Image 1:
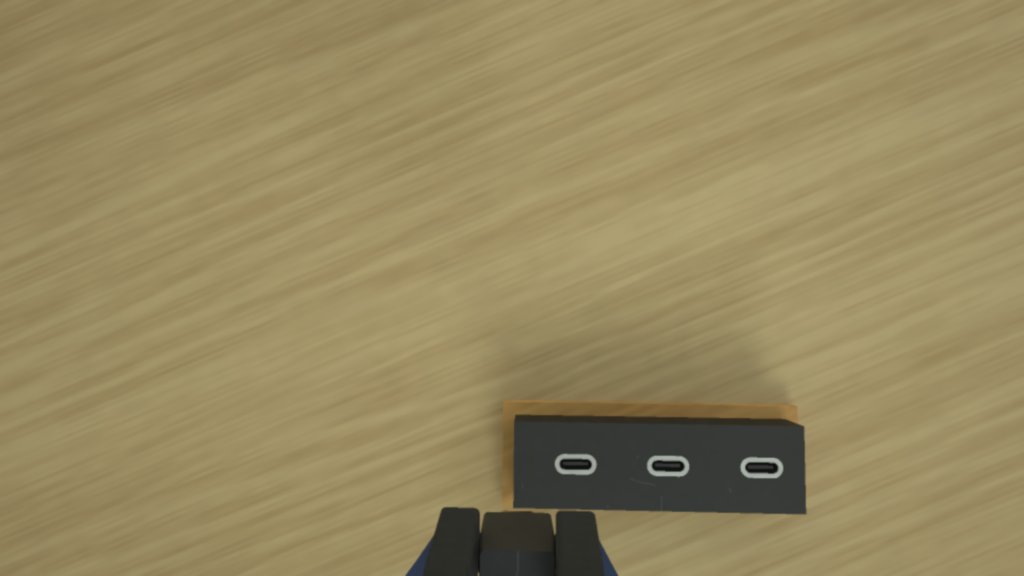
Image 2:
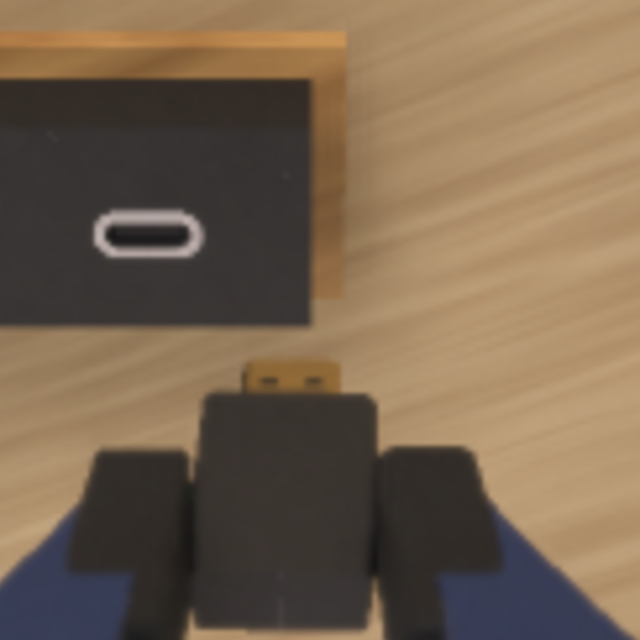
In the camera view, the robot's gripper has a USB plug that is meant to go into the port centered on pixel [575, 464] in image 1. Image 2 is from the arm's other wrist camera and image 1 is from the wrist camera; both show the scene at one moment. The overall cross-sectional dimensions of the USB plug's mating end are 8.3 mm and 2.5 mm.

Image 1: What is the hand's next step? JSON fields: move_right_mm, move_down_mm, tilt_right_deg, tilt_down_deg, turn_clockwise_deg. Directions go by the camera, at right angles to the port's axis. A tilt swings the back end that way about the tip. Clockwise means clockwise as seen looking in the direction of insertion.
{"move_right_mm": 14.7, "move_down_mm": -3.7, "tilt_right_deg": -2, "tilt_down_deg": 2, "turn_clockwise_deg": 0}
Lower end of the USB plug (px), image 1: (517, 516)
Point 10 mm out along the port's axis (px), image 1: (578, 474)
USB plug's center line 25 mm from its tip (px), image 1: (517, 562)
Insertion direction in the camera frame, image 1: [0.04, 0.06, 1.00]
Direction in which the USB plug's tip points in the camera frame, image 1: [0.01, 0.09, 1.00]
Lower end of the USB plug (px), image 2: (292, 369)
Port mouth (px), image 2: (148, 235)
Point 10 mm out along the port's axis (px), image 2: (139, 285)
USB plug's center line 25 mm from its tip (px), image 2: (281, 575)
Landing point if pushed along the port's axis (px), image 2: (293, 201)
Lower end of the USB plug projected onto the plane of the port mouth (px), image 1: (520, 477)
